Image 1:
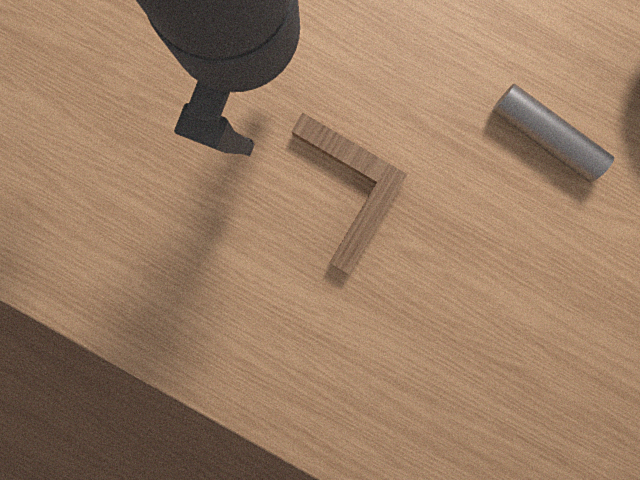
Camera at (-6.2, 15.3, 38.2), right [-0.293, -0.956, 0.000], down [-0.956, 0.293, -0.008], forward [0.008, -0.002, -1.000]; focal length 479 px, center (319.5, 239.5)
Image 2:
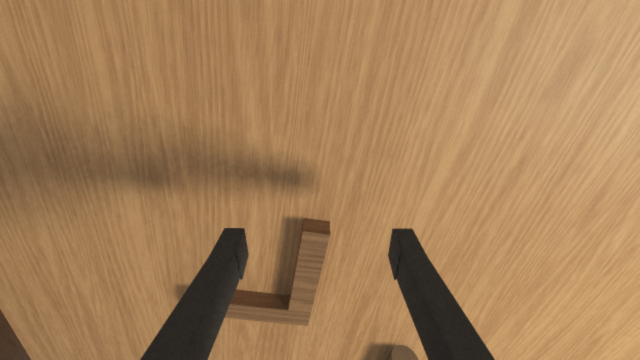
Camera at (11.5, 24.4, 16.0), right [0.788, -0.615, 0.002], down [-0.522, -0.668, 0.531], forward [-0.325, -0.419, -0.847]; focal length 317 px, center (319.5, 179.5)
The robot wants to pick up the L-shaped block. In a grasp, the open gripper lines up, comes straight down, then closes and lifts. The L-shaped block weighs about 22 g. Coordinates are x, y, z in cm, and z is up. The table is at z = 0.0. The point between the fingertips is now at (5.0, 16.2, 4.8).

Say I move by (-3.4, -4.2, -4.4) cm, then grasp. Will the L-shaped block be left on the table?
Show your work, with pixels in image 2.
Open fingertips: (267, 255) and (366, 255)
Their height above the table: 0.4 cm
Way in: clear.
The fingers overlap it by 0.9 cm from their tips.
Width at the pads: 2.0 cm
Once gripped, the pads press on it head-on.
Weight: about 22 g
Center of mass: (276, 289), 4.0 cm horizontally from the middle of where it's gripped
The pads can hold that.
Answer: No.

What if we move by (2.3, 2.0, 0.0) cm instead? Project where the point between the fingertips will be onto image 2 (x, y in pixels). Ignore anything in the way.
(331, 189)

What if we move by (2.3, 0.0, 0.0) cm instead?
(359, 218)
